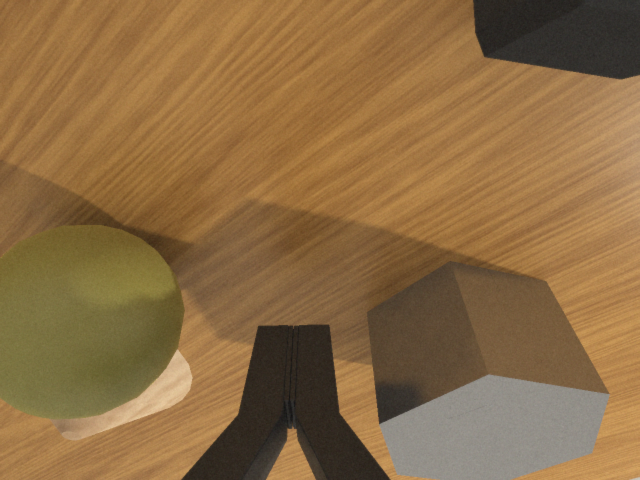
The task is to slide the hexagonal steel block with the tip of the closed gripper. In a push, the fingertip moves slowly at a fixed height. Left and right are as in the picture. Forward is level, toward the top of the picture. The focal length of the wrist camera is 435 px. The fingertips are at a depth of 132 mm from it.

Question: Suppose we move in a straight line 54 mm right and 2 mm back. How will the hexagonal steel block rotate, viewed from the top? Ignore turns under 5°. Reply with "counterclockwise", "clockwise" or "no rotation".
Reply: clockwise

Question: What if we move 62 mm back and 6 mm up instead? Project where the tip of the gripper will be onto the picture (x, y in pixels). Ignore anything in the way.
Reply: (300, 454)
